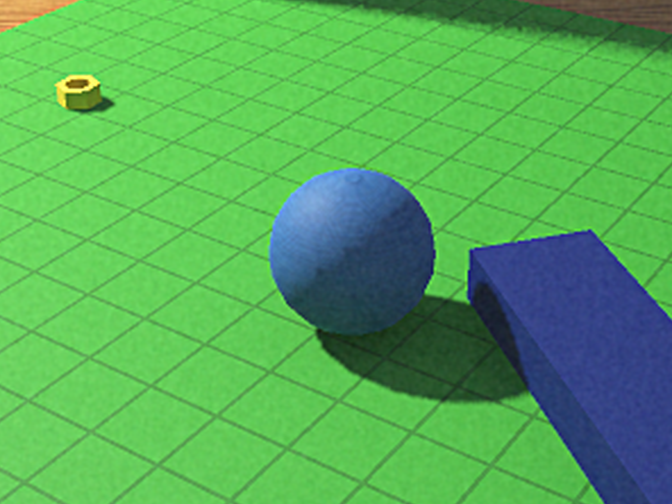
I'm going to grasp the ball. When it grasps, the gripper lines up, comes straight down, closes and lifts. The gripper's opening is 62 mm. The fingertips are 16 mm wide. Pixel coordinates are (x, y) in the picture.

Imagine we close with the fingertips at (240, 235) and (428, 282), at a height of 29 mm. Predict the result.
It's held firmly, and lifts cleanly.
